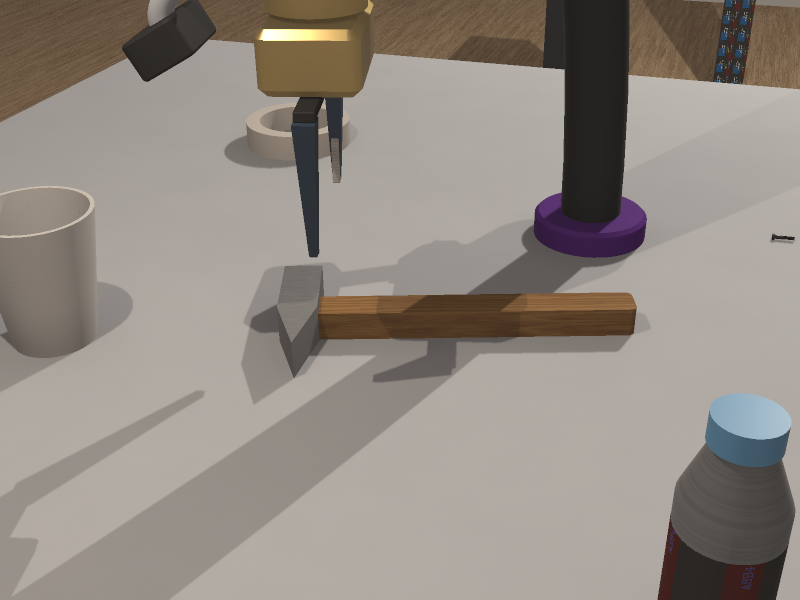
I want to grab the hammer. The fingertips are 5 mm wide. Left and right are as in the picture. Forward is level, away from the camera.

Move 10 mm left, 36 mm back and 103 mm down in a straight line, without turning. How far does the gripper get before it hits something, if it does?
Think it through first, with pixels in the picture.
Path of the gripper's tip: (326, 215) to (315, 384)
Height above the table: 99 mm to -4 mm
After 84 mm, a finger hits the hammer at (331, 305).
Answer: About 84 mm
